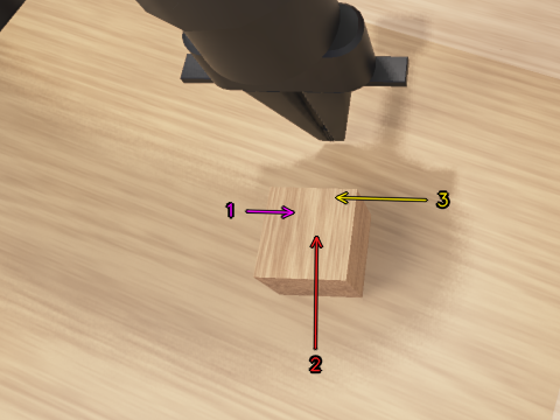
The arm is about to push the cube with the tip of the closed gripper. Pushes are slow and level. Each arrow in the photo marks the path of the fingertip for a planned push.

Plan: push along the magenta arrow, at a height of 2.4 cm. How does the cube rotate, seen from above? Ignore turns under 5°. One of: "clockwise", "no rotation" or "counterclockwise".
clockwise
